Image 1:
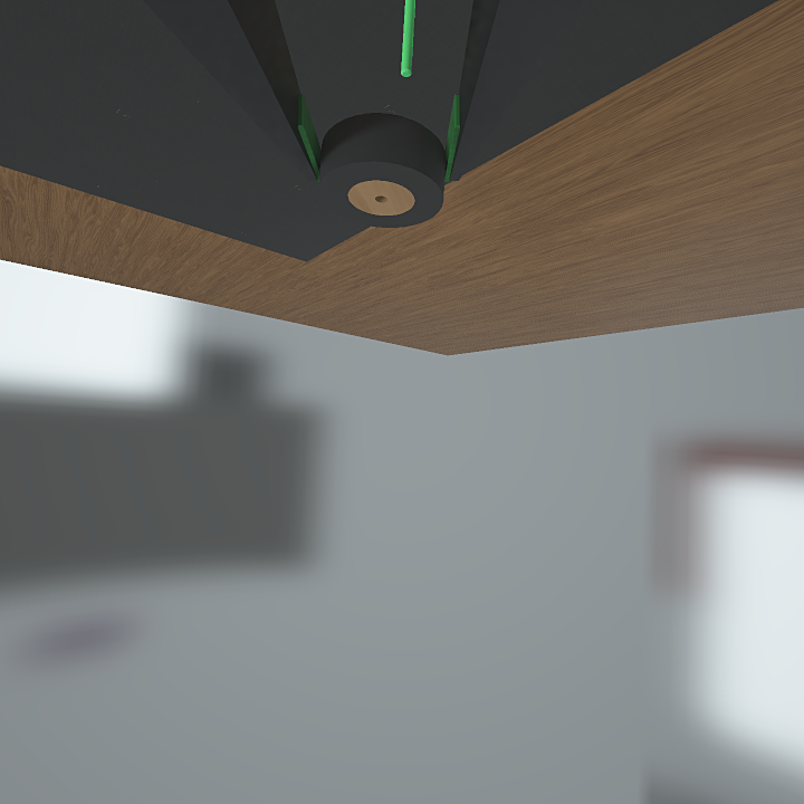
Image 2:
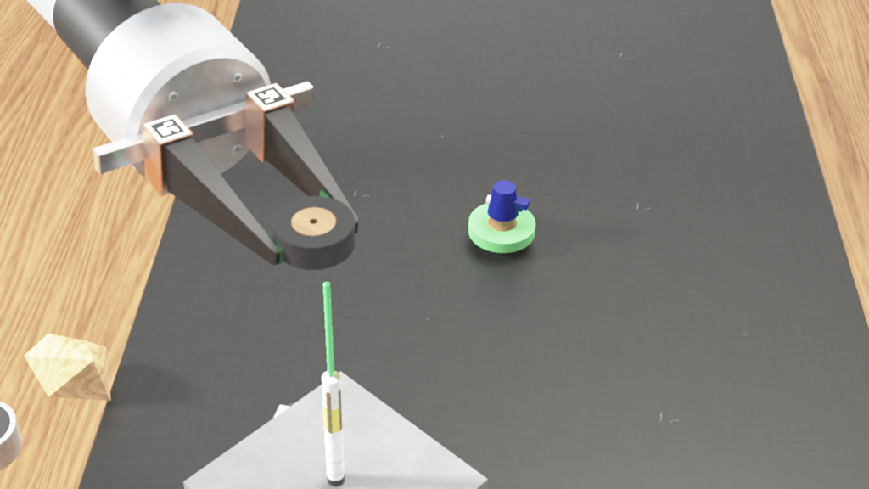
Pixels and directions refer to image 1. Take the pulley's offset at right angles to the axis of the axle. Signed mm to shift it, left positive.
-5.0 mm
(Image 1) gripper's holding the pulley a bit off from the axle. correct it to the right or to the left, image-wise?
to the right
